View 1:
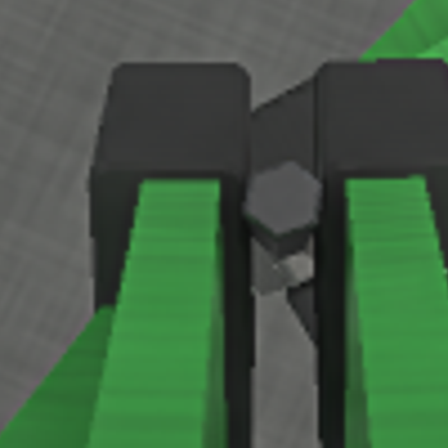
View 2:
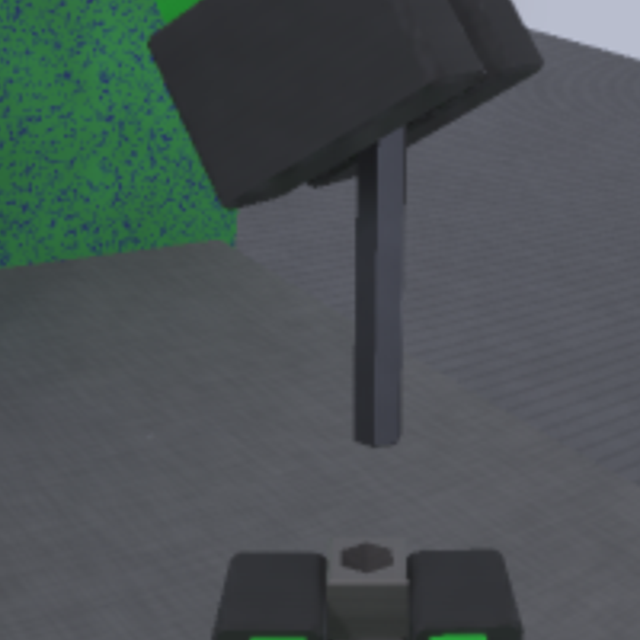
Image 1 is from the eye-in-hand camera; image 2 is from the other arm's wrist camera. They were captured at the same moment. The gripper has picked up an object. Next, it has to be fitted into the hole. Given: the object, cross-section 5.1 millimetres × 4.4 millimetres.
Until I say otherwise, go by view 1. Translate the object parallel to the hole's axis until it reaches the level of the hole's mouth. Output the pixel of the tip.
[271, 242]
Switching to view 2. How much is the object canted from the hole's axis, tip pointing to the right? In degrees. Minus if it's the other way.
-1
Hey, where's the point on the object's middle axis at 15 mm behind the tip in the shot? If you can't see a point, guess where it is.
[379, 295]
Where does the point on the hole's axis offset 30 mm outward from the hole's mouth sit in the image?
[362, 278]
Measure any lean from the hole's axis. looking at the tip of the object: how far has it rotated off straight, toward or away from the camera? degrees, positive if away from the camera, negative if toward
-6°
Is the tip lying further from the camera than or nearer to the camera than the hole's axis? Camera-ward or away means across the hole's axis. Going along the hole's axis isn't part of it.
further
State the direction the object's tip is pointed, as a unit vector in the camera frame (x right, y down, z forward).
[-0.01, 1.00, 0.05]
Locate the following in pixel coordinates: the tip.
[377, 440]
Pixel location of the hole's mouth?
[366, 557]
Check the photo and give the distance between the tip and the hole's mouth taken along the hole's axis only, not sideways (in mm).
11
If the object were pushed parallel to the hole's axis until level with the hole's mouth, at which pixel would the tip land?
[378, 535]
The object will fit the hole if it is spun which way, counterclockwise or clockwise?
counterclockwise
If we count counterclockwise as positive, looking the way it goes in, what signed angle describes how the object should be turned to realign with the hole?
9°
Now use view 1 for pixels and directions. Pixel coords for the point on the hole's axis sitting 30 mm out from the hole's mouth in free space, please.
[360, 207]
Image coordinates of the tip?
[283, 234]
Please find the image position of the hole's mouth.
[315, 231]
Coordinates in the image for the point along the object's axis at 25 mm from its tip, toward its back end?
[283, 224]
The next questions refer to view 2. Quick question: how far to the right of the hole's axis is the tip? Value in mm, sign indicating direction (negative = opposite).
1
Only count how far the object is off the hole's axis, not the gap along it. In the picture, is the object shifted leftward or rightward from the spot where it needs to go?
It's shifted rightward.
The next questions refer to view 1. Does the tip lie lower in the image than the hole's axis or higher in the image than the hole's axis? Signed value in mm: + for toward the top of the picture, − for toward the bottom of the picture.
-1
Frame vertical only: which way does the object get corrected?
Toward the top
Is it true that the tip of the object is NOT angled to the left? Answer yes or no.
yes
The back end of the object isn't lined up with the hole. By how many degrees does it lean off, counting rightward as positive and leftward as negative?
-6°
